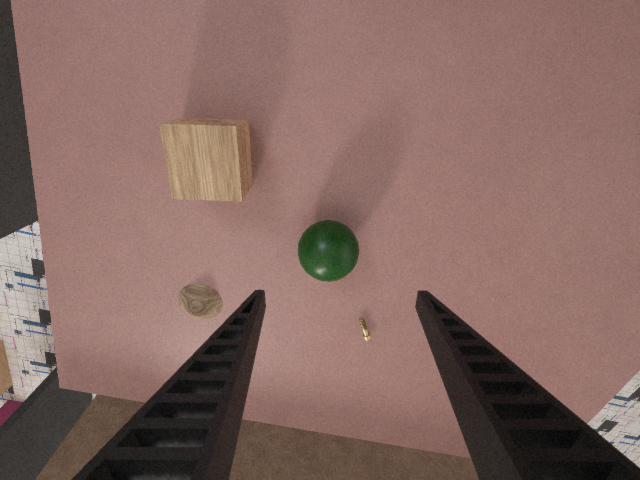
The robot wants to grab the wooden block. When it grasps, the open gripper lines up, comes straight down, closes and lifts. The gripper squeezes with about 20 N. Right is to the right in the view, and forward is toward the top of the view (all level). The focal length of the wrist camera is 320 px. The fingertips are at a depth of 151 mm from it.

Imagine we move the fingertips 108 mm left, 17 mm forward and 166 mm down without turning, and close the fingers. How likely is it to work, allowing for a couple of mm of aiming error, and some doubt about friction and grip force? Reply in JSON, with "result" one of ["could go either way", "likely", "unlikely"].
{"result": "likely"}

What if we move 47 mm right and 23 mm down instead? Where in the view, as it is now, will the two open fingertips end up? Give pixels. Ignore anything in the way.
(360, 272) and (492, 272)

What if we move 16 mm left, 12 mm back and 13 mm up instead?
(227, 337) and (385, 338)

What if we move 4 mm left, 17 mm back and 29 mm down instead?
(269, 292) and (392, 292)

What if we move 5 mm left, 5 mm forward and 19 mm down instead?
(260, 268) and (397, 268)

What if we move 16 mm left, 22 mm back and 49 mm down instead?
(255, 279) and (366, 280)

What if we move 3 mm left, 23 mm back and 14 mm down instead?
(267, 317) and (398, 317)

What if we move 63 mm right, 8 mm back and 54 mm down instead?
(379, 256) and (491, 257)

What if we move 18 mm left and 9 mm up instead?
(222, 310) and (382, 311)
